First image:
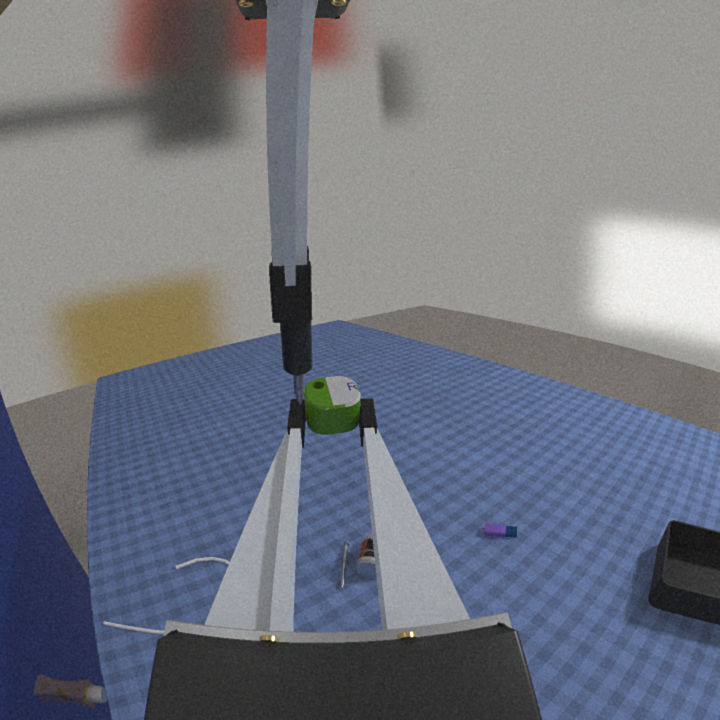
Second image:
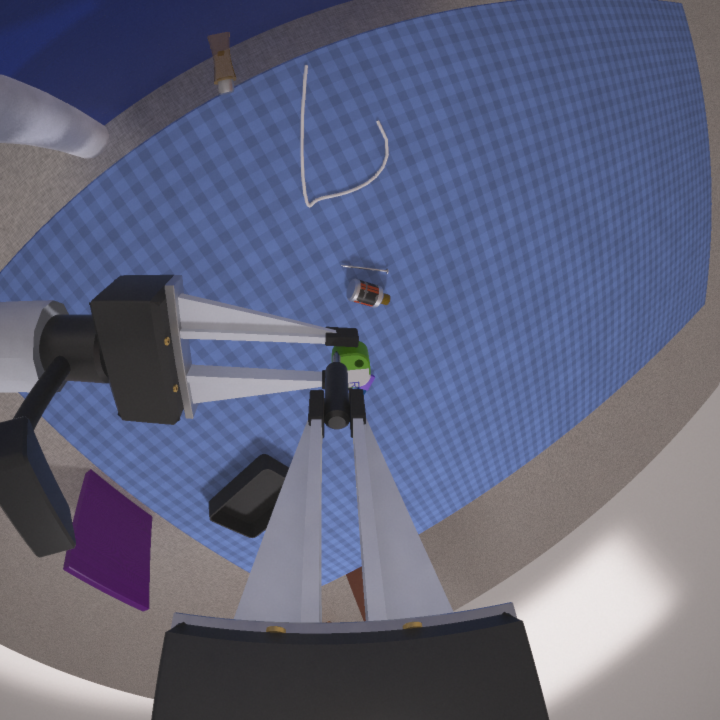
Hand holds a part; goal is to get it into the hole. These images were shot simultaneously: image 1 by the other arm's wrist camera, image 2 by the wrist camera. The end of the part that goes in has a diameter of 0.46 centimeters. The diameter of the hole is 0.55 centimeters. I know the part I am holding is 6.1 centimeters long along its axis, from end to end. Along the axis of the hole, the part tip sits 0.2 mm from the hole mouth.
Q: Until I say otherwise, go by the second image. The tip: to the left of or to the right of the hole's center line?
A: left
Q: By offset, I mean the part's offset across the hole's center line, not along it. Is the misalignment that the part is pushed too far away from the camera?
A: No
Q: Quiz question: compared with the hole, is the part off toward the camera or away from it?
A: Toward it
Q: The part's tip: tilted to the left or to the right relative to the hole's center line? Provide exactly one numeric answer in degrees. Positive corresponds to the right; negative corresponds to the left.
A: 0
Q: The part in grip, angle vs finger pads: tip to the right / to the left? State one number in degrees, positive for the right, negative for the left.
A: 0
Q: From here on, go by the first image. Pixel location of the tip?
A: (300, 404)
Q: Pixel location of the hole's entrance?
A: (318, 385)
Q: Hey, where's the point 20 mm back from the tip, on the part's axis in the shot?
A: (297, 365)
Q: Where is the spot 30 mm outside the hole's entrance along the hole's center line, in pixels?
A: (316, 326)
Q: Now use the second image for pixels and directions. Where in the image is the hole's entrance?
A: (359, 363)
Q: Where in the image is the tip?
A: (336, 351)
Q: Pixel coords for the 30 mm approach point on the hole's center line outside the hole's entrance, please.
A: (362, 394)
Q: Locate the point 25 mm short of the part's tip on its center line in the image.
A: (336, 376)
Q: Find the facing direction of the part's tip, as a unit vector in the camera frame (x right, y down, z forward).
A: [-0.05, -0.56, 0.83]
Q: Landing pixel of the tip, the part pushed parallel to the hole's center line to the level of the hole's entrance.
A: (336, 351)
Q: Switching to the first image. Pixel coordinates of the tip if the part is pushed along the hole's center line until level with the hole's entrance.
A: (300, 404)
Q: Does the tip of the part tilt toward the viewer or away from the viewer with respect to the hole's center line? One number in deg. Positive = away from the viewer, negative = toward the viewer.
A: 0
